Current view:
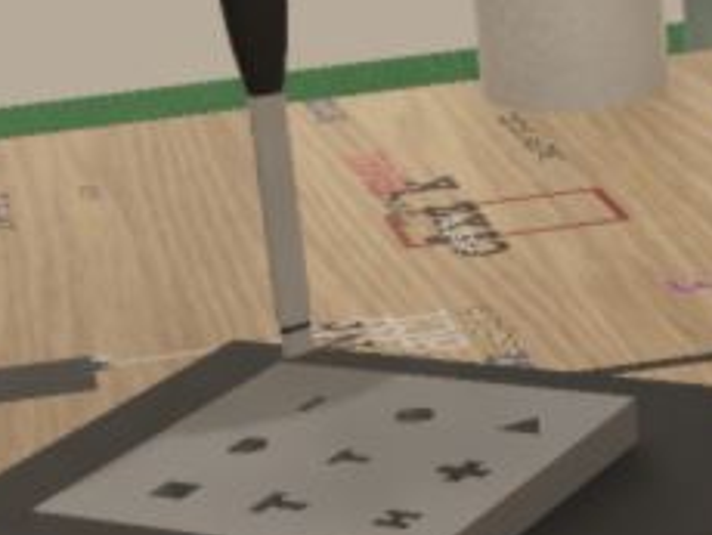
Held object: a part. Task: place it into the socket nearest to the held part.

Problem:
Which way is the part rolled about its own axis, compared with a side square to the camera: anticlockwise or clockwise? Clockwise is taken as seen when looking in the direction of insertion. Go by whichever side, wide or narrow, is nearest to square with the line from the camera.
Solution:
clockwise

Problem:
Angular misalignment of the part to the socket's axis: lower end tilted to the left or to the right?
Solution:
right

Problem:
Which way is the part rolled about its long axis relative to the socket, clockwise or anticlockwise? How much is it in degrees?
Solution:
Unclear from this view: somewhere between 6° clockwise and 29° anticlockwise. I'd look again from closer, or from another side.

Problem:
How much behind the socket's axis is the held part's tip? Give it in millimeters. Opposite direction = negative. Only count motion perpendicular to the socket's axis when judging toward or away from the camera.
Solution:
-2.5

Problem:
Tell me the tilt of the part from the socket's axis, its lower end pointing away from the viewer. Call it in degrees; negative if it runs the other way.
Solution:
-10

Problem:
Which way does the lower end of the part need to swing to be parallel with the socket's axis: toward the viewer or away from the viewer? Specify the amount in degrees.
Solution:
away, 10°

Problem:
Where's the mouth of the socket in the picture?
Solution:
(311, 403)

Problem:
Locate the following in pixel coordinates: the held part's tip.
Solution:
(298, 353)

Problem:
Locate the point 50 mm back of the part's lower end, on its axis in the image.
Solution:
(258, 39)

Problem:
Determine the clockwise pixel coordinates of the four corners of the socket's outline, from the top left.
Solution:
(295, 410), (318, 396), (328, 397), (305, 411)

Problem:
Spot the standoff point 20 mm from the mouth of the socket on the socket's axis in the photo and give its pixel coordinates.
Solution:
(300, 286)

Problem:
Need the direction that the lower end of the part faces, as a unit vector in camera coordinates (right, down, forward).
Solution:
[0.12, 0.96, 0.25]

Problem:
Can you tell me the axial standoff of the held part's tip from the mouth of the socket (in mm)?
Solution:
9.7 mm

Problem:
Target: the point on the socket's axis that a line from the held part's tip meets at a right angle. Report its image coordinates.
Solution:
(306, 347)

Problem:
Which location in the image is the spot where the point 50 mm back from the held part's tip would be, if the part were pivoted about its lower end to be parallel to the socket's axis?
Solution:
(268, 44)

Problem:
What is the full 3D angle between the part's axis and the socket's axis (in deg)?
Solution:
10°
